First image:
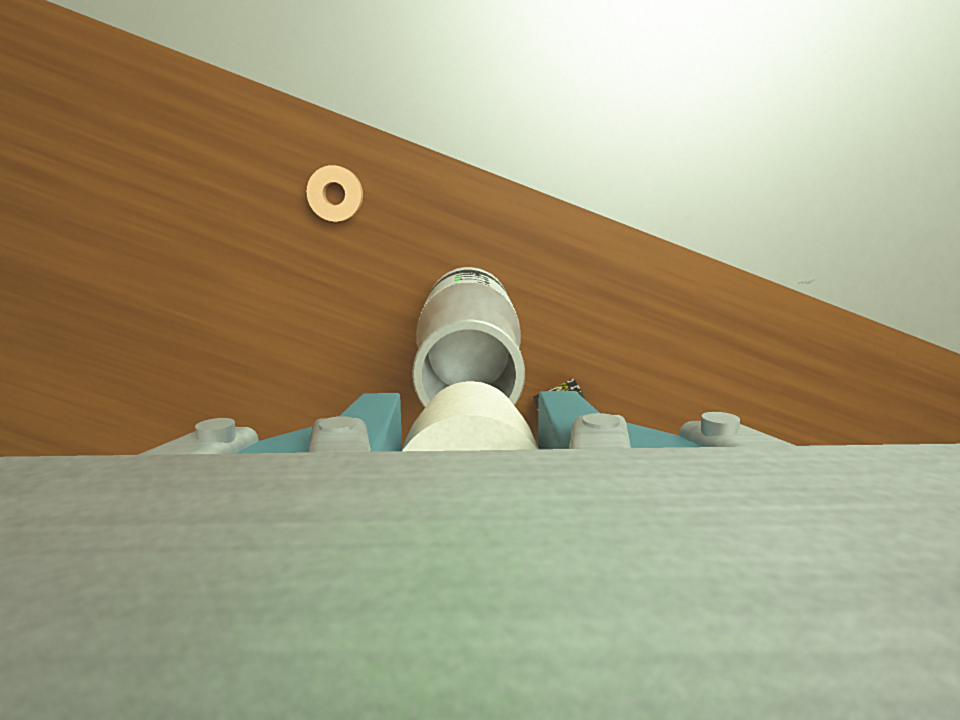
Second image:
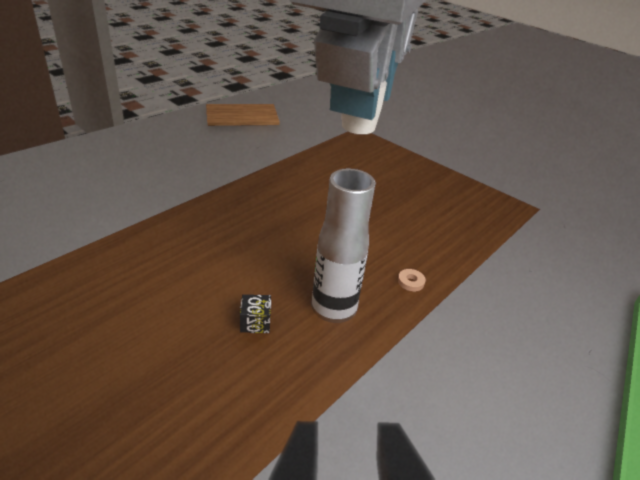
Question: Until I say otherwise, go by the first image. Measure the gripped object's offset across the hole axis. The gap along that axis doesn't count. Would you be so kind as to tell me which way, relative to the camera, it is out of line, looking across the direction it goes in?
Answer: Away from the camera
